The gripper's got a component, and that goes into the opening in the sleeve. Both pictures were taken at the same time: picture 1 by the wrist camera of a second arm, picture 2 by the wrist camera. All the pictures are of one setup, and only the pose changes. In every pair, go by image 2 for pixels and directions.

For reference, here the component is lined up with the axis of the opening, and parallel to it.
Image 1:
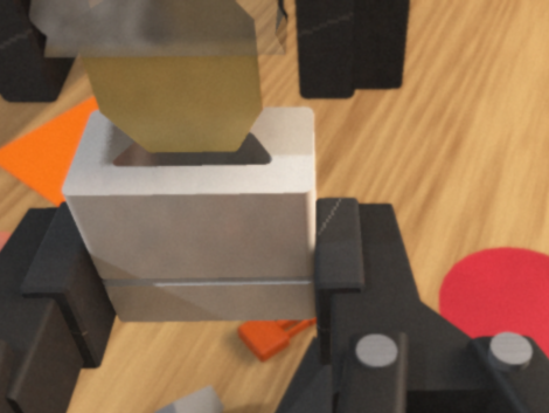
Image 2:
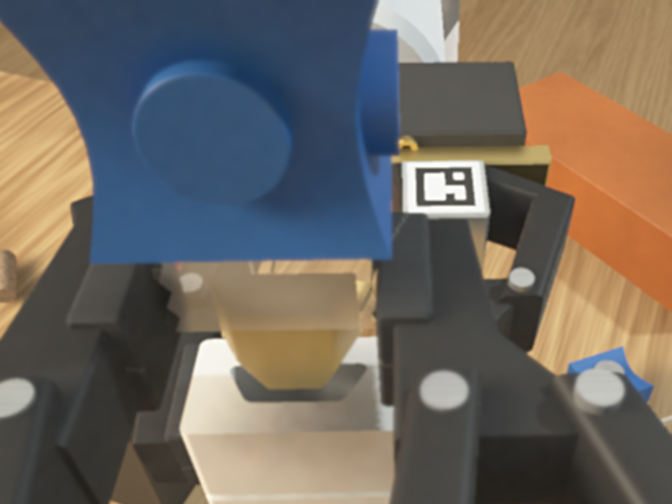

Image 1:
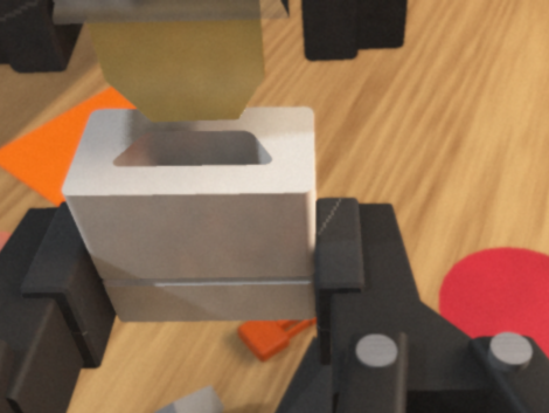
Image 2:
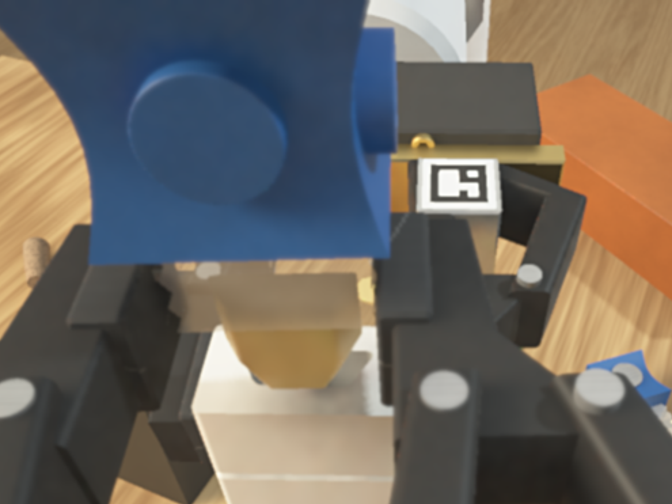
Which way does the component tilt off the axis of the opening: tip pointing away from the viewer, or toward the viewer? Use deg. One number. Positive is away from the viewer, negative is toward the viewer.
0
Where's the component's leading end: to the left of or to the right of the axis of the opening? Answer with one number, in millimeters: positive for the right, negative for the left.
-1.2
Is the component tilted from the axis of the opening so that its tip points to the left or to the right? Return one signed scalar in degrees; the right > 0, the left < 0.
1
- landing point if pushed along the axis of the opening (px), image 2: [300, 389]

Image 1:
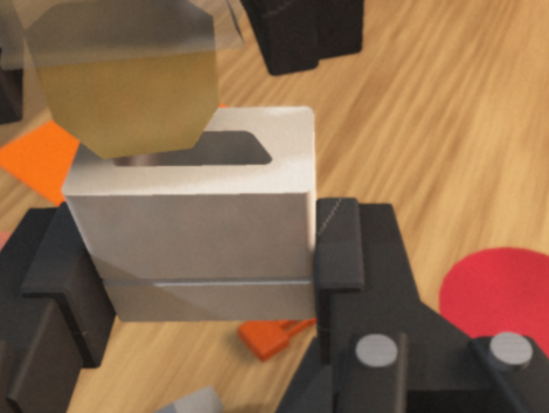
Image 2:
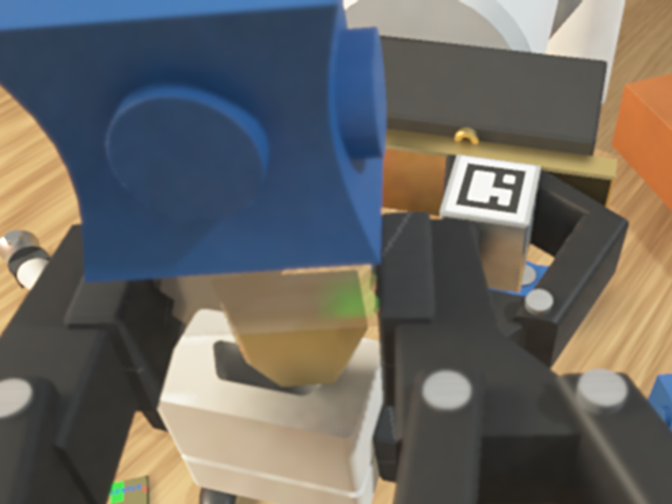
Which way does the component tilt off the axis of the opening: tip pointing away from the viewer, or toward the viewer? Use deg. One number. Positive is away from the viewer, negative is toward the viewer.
-2
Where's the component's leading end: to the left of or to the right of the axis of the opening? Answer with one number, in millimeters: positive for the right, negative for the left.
5.3
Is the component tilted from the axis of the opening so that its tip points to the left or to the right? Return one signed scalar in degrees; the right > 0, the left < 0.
3
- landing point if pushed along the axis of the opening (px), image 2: [308, 377]

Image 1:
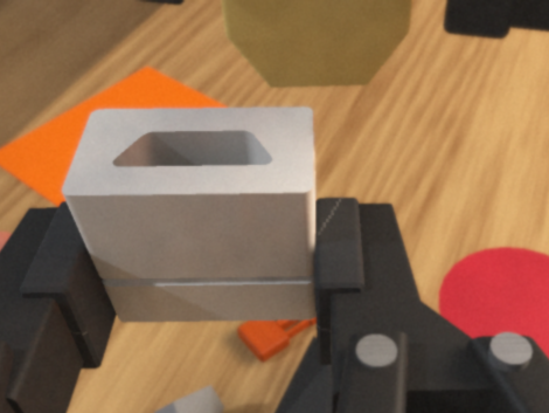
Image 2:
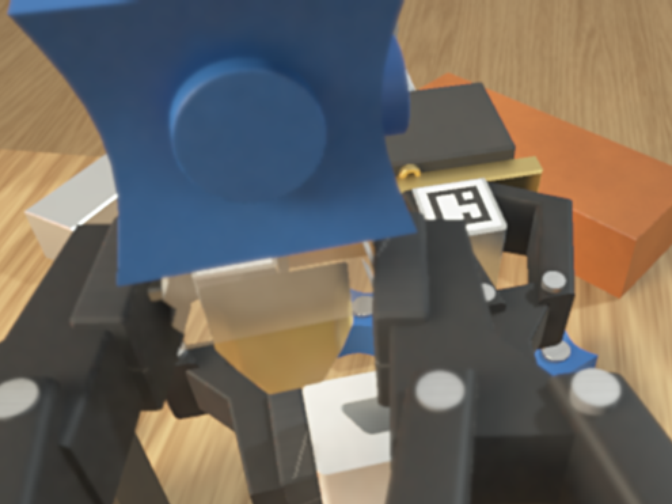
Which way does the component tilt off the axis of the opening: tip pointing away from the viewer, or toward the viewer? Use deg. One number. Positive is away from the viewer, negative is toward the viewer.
0
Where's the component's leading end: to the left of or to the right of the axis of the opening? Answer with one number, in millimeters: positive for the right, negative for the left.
-16.6
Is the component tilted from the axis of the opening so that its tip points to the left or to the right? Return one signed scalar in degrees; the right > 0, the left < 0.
0
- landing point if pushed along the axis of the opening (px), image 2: [302, 423]

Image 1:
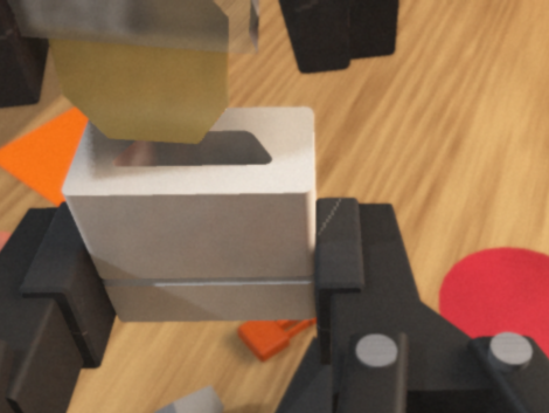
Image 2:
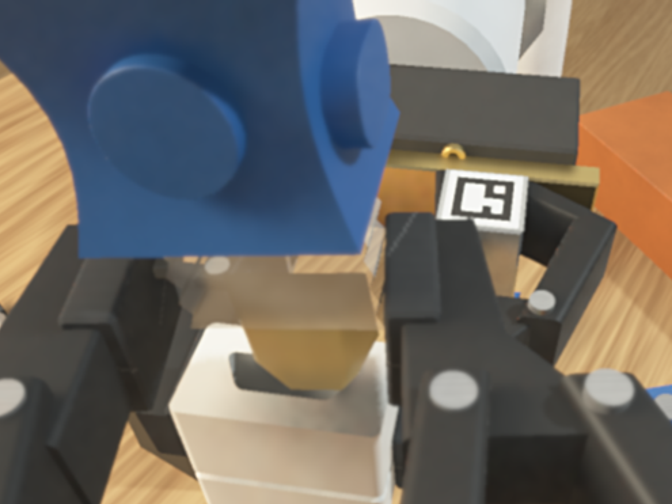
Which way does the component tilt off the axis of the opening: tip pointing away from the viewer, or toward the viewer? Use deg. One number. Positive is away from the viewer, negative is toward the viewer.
-3
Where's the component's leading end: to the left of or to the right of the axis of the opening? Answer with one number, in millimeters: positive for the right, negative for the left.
4.2
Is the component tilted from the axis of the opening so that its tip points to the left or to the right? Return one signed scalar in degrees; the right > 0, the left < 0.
6
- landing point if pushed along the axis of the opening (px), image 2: [319, 387]
